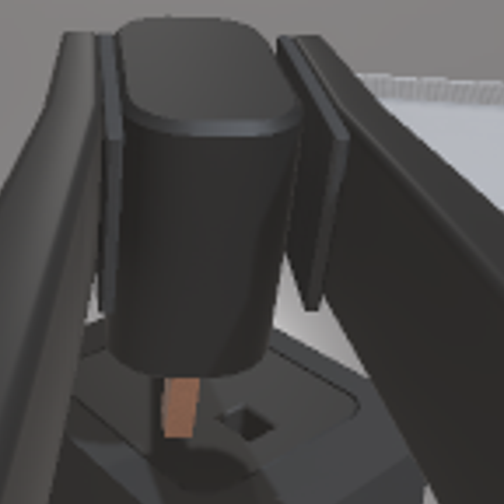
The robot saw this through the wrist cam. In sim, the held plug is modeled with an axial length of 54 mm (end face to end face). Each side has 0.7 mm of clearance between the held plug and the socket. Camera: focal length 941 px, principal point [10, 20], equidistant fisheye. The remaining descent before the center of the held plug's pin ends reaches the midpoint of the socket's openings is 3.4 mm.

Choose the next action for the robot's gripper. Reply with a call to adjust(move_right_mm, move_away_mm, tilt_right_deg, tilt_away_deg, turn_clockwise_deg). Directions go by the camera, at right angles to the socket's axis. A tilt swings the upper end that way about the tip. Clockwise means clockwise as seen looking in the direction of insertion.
adjust(5.0, 0.9, -6, 6, -32)
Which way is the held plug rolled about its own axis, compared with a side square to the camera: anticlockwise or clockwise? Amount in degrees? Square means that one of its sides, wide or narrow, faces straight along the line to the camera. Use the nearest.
8.9° anticlockwise
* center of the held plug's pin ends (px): [170, 378]
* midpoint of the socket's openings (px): [201, 391]
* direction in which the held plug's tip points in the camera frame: [0.00, 0.94, 0.33]
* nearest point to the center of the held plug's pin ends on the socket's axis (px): [201, 374]
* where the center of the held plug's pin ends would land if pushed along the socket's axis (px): [170, 395]
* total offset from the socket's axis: 0.51 cm
